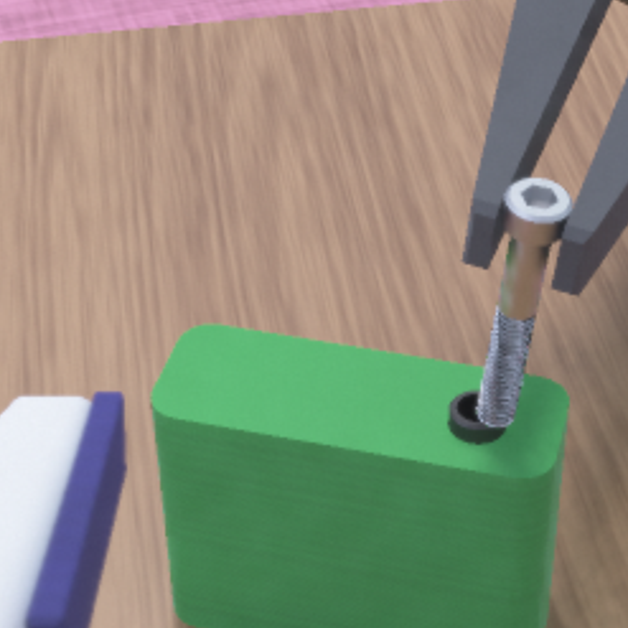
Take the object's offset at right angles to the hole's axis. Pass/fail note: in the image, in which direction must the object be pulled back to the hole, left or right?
Left
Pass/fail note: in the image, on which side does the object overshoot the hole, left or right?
Right
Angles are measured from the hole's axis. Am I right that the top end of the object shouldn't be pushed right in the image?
Yes
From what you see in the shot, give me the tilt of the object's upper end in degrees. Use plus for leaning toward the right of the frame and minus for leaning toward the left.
5.3°
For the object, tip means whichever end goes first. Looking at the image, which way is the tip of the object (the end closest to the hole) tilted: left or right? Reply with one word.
left
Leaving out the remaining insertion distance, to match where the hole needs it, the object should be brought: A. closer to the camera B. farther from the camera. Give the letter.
B
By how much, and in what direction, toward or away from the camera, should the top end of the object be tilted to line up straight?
3.5° away from the camera
